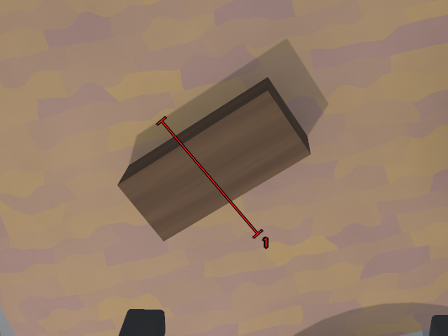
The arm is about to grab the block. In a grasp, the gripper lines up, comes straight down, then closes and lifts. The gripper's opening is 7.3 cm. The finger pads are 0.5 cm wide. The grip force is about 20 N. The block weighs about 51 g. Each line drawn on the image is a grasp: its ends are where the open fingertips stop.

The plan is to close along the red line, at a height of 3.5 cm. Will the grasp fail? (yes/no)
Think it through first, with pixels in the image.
Open fingertips: [161, 120] and [257, 233]
Way in: clear.
Between the pads: nothing. They close 1.0 cm short of it.
Answer: yes
